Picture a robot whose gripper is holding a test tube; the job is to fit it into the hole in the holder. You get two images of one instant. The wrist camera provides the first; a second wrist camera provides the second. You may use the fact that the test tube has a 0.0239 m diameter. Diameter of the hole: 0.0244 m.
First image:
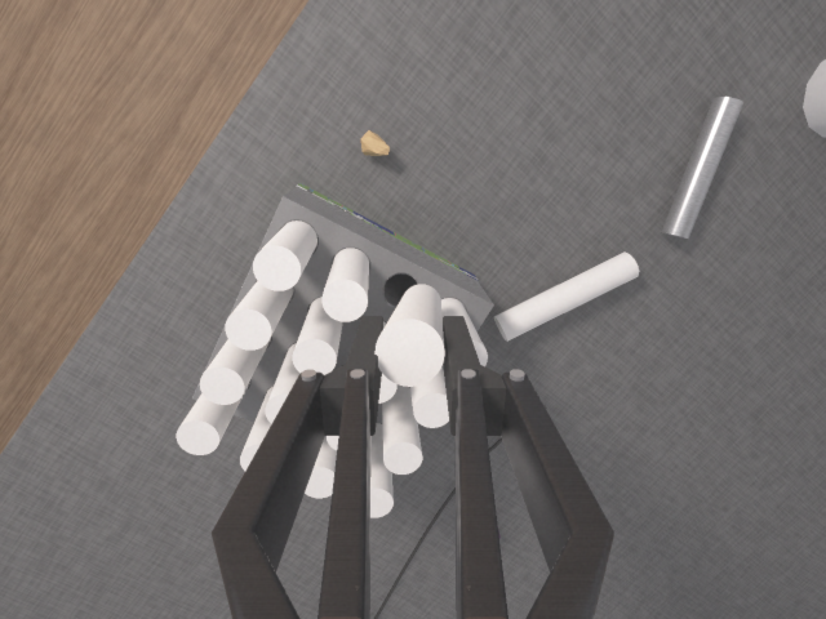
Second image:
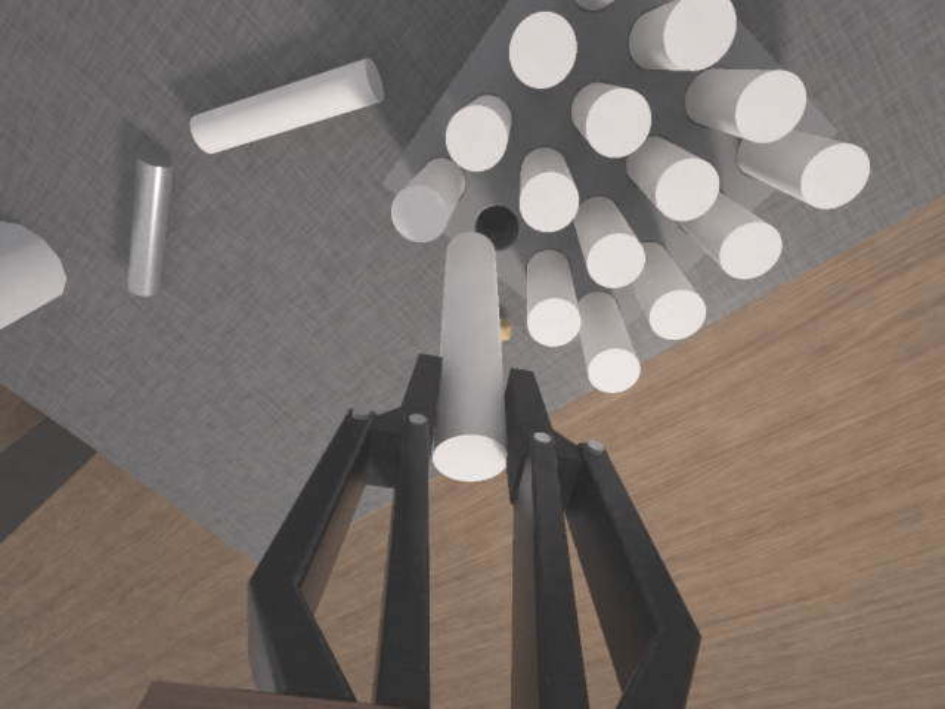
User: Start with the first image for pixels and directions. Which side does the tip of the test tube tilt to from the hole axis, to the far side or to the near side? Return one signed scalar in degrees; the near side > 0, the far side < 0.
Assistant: -13
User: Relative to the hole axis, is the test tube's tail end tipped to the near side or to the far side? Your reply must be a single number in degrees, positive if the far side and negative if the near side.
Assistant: -13
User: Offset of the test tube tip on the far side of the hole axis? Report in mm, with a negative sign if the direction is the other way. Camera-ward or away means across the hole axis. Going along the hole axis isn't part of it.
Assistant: -2.0
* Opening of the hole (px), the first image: (401, 291)
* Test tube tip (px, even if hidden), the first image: (421, 303)
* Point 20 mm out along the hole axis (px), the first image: (403, 301)
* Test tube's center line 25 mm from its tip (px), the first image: (420, 309)
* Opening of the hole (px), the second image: (496, 228)
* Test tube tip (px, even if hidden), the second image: (470, 252)
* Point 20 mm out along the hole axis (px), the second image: (494, 239)
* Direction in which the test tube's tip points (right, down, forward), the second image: [0.00, -0.67, 0.75]
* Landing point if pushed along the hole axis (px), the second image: (476, 232)
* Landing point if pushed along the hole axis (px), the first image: (416, 285)
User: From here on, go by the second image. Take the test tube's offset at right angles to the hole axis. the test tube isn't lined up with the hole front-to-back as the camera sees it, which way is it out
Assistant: back, away from the camera
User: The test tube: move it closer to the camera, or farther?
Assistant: Closer
